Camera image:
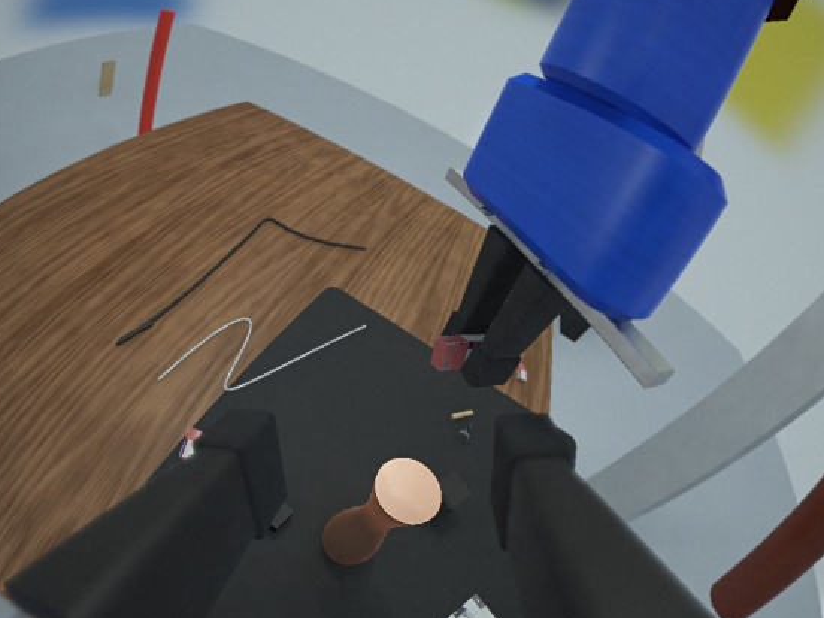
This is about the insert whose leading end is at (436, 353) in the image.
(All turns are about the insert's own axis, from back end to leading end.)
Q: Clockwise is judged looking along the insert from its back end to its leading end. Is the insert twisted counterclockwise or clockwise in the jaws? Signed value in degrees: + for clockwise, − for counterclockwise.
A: 18
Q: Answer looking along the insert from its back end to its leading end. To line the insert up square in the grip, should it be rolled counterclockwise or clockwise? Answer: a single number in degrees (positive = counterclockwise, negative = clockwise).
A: 18
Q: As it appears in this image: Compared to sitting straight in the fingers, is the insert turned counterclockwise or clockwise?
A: counterclockwise
